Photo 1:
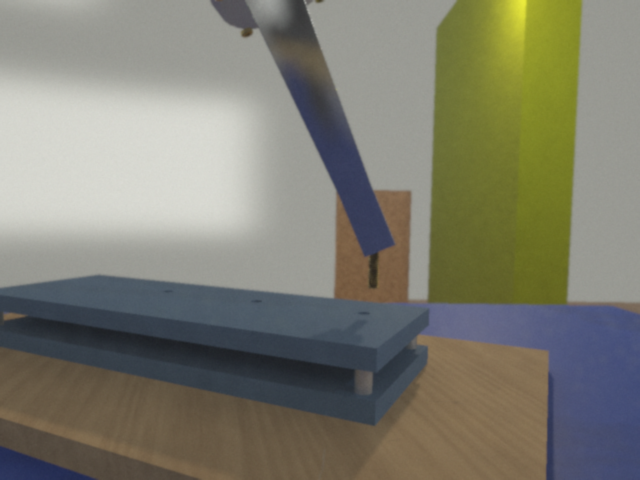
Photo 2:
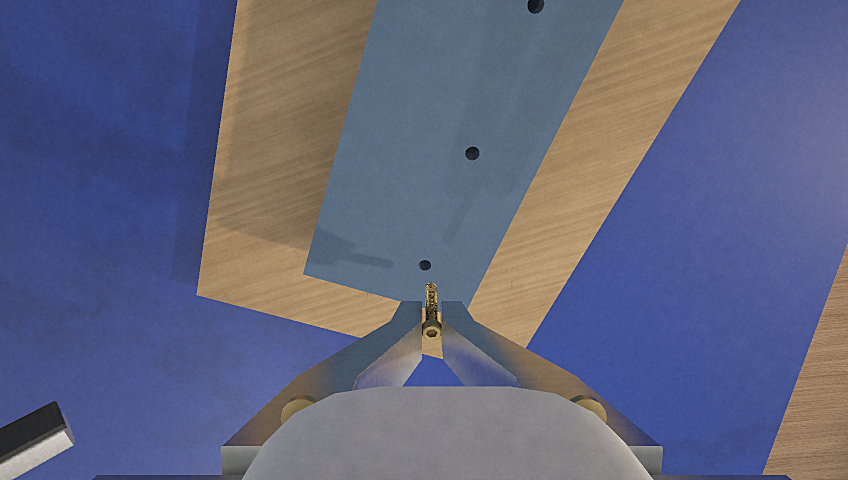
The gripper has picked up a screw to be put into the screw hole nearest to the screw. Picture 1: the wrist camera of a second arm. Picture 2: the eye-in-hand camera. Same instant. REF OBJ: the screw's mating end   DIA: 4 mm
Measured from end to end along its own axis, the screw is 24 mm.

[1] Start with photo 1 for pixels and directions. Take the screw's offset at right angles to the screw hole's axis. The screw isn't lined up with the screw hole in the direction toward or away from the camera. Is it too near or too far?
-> Too far
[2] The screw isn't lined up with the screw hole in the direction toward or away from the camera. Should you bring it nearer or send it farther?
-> Nearer
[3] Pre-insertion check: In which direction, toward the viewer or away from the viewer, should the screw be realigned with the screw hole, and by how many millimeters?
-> Toward the viewer, 2 mm
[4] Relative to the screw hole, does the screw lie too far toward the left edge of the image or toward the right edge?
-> It lies too far toward the right edge.
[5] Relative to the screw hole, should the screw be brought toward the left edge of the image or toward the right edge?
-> It should be brought toward the left edge.
